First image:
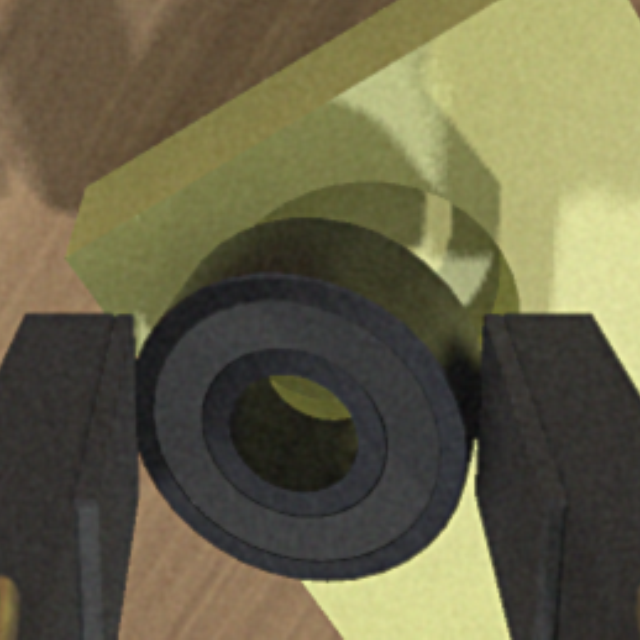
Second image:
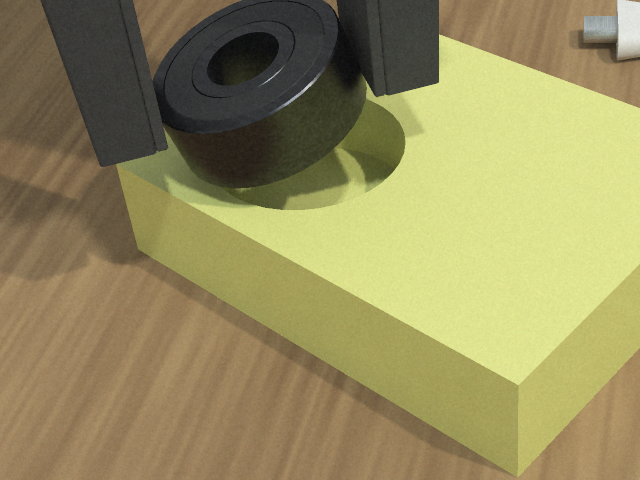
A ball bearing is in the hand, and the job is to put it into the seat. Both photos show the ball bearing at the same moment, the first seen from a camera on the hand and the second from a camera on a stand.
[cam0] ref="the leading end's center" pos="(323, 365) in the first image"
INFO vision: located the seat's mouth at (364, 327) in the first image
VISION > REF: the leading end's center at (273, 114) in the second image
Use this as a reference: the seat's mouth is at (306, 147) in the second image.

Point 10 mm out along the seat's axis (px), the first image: (372, 371)
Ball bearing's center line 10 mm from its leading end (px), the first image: (301, 414)
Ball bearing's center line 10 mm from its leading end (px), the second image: (251, 74)
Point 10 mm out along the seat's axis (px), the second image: (300, 102)
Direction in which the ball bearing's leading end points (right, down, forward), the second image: [0.36, 0.64, 0.68]
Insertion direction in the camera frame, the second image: [0.10, 0.76, 0.65]
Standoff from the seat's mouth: 9 mm
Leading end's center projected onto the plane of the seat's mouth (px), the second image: (279, 154)
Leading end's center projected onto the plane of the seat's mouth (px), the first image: (319, 327)

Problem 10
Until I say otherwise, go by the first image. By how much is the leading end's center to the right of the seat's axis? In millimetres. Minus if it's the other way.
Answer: -5

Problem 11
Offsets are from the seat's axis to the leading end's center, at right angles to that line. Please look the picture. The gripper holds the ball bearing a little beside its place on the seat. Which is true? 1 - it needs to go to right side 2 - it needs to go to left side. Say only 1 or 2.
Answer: 1

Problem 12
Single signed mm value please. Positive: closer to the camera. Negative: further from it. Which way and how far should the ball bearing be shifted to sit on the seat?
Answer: -1

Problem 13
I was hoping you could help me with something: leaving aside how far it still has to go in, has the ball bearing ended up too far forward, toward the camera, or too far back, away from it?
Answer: forward

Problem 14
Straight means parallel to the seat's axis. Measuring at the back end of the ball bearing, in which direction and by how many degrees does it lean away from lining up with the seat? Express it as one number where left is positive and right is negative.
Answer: +16°

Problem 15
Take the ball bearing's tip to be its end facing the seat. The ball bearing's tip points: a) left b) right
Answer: b

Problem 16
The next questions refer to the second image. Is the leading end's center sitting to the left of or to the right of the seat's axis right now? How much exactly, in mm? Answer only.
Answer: Left, 5 mm

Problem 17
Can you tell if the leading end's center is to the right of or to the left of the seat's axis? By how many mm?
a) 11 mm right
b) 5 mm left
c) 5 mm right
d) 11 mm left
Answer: b
